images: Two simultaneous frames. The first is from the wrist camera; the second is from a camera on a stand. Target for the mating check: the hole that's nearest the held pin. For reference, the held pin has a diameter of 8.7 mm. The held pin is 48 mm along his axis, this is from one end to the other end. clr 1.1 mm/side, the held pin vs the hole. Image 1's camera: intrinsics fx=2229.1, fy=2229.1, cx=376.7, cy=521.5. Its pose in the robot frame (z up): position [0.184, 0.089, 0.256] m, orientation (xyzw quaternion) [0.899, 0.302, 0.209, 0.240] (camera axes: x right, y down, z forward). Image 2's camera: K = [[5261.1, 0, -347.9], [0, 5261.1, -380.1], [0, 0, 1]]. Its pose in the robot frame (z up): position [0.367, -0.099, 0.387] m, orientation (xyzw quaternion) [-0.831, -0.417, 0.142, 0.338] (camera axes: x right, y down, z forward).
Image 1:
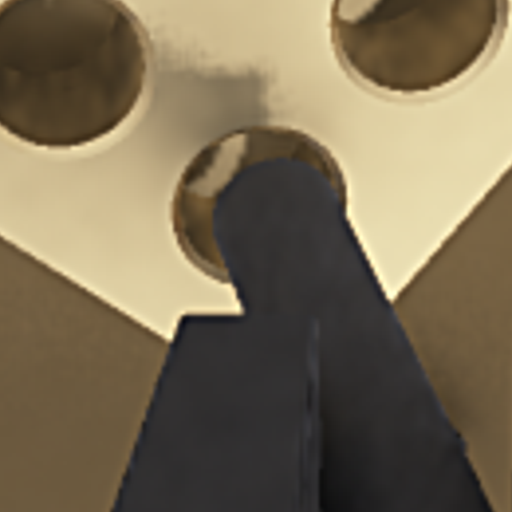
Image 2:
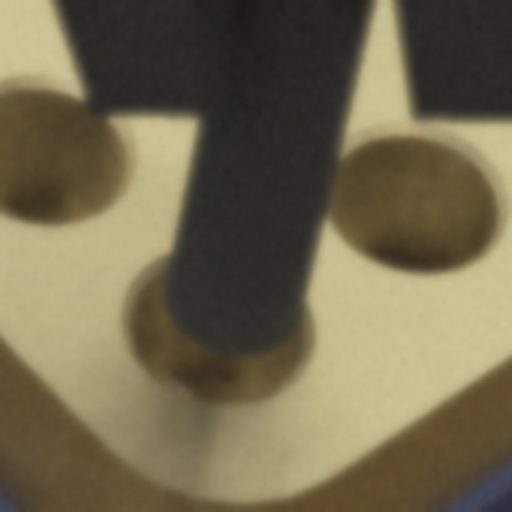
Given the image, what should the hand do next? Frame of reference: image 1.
It's lined up and straight, so push it straight in.
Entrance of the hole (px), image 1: (260, 208)
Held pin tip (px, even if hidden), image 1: (272, 210)
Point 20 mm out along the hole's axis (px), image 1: (322, 356)
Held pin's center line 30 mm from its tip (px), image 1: (377, 448)
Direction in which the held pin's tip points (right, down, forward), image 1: [-0.23, -0.56, 0.80]
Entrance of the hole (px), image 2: (218, 324)
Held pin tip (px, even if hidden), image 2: (231, 308)
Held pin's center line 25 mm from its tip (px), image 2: (287, 56)
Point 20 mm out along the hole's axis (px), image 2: (260, 126)
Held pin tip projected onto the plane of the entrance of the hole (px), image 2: (229, 320)
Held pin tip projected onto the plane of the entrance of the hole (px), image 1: (269, 201)
